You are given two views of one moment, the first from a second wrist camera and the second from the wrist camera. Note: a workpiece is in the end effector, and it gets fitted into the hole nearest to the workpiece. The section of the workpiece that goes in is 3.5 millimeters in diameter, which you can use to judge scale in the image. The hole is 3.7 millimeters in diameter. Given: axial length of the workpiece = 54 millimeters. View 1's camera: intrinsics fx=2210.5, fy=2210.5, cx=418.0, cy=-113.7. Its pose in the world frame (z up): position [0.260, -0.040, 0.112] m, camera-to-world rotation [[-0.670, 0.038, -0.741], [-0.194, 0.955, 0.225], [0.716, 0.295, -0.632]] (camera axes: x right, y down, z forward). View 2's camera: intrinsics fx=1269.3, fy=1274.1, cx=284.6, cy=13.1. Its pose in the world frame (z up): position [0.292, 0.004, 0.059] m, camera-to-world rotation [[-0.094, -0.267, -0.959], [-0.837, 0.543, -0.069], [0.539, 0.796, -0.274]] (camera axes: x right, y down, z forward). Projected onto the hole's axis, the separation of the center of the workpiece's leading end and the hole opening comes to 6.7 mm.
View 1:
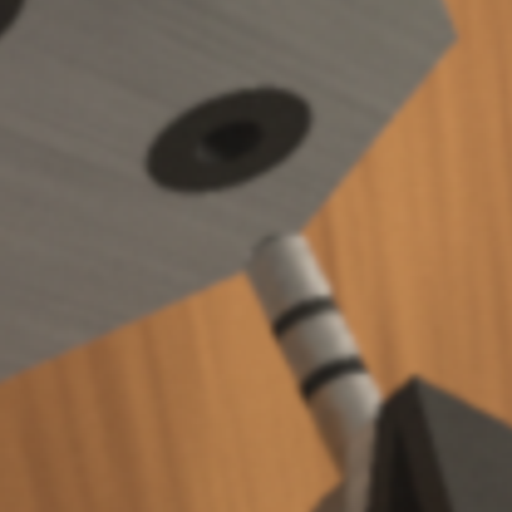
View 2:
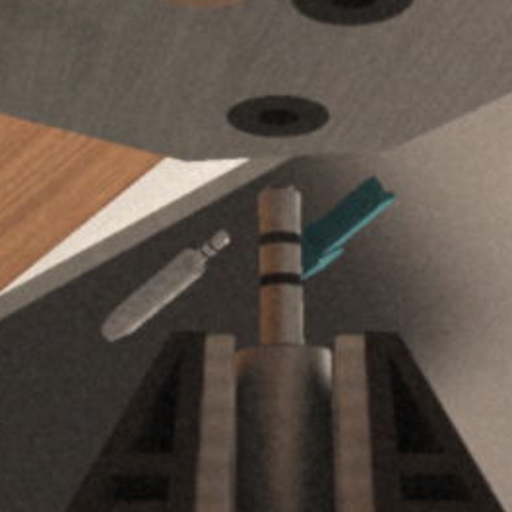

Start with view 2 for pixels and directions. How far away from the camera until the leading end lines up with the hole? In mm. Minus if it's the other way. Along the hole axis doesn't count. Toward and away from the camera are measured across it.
0.0
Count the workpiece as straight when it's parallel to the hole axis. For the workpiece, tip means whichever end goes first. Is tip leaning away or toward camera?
toward
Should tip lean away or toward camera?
away
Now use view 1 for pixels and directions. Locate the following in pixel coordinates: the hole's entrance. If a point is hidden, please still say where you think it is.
[229, 141]
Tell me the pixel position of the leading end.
[270, 246]
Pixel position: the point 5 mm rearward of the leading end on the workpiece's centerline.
[309, 329]
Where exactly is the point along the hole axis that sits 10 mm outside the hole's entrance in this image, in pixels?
[290, 300]
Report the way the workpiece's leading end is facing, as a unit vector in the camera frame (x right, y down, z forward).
[-0.42, -0.74, 0.52]
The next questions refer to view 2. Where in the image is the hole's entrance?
[278, 116]
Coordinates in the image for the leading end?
[279, 188]
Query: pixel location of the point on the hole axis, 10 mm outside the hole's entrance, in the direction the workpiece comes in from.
[278, 224]
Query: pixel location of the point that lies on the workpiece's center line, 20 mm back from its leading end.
[283, 429]
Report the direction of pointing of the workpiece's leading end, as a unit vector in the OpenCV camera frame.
[-0.02, -0.92, 0.40]
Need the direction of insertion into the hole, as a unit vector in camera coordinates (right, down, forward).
[-0.01, -0.88, 0.47]
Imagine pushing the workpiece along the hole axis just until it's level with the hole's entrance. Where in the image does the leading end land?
[278, 117]
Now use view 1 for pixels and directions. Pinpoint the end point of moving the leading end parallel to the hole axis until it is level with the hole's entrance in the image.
[230, 141]
